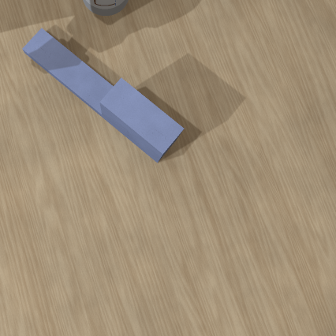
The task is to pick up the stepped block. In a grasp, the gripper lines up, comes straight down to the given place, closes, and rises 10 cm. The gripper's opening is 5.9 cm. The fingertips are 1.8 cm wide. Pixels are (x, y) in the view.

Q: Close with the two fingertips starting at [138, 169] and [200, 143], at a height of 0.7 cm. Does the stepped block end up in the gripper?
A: No.
